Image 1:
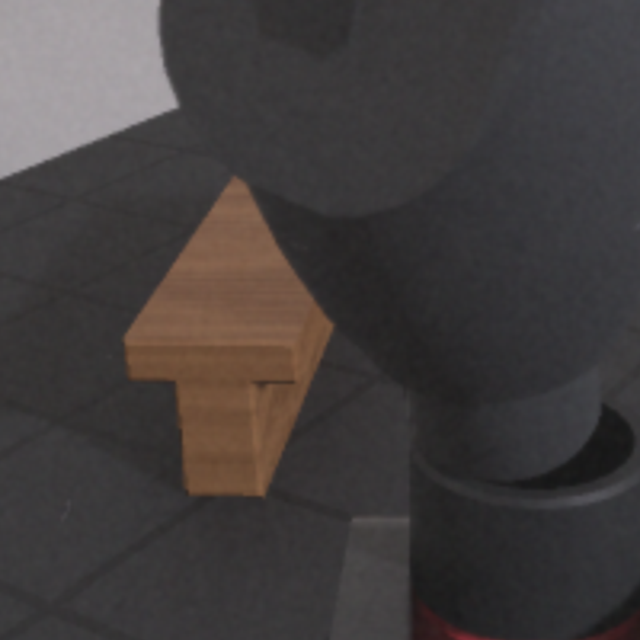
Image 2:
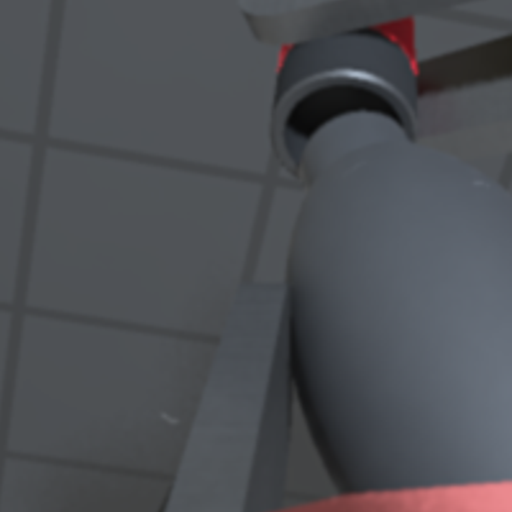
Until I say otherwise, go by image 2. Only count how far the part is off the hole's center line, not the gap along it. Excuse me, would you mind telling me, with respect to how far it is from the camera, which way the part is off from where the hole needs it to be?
Too far from the camera
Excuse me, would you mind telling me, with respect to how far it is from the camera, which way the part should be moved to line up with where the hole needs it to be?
Nearer the camera
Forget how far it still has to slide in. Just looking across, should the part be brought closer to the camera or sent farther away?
closer
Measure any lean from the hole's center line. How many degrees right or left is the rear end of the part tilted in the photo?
18° right.
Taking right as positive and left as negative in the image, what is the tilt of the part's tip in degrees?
-18°
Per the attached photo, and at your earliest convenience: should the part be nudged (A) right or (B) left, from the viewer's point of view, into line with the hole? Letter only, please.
B
